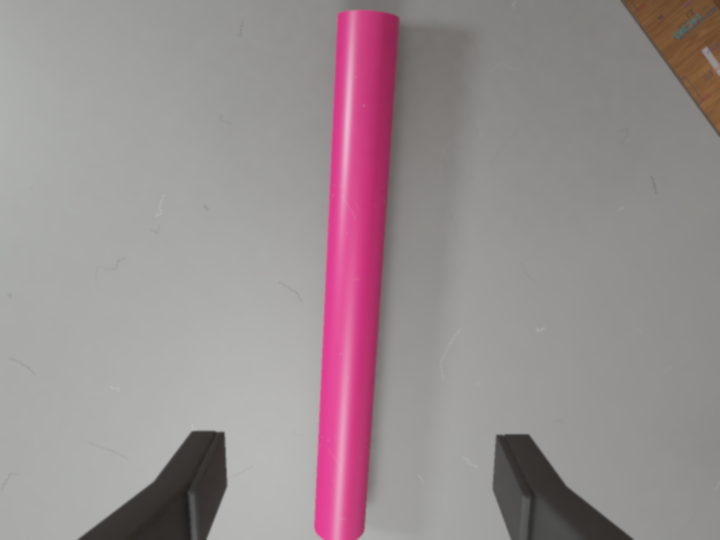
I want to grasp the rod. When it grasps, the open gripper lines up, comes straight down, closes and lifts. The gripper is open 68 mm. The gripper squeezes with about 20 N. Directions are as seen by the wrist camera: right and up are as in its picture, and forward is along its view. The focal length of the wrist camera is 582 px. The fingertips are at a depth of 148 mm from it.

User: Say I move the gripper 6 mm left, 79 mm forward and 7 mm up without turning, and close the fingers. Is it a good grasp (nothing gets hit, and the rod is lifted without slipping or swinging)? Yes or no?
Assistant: No

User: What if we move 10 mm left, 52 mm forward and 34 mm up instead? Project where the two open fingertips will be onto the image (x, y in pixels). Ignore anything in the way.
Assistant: (232, 310) and (429, 312)

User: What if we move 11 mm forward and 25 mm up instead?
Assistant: (235, 353) and (484, 356)

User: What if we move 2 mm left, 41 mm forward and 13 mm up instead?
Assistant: (251, 377) and (459, 380)
